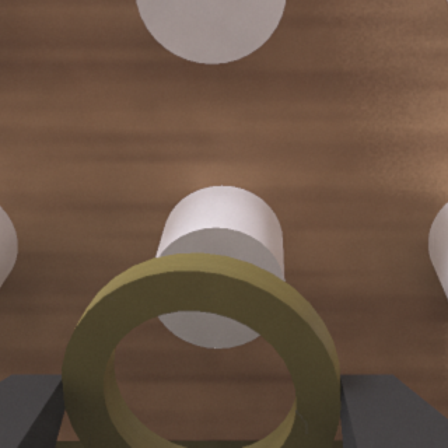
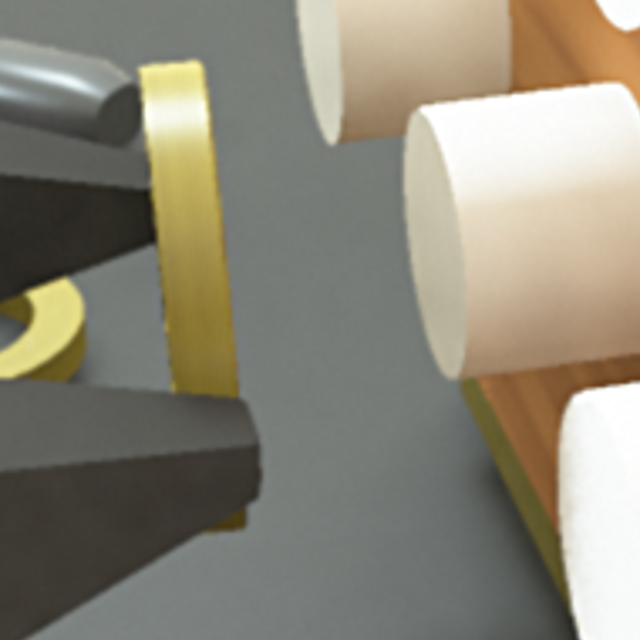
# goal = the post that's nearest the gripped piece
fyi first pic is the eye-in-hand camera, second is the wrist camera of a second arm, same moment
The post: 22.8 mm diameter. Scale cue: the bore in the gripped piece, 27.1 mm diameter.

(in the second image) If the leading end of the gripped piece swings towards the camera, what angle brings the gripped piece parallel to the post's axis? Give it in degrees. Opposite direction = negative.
-5

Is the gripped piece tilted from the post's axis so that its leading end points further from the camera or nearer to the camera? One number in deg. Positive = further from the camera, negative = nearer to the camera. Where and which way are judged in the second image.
-5
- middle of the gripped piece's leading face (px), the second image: (223, 299)
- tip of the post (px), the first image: (217, 289)
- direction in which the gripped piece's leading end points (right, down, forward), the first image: [0.10, -0.25, 0.96]
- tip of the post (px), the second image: (434, 245)
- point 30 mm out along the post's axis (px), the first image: (202, 416)

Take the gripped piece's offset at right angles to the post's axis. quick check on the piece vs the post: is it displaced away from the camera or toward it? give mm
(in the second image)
away from the camera, 2 mm

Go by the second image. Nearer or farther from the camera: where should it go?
nearer
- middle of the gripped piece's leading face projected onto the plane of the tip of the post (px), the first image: (213, 303)
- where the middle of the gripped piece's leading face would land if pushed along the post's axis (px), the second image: (433, 270)
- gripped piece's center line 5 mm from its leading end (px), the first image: (198, 397)
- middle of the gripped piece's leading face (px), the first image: (205, 373)
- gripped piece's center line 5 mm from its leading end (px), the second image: (164, 304)
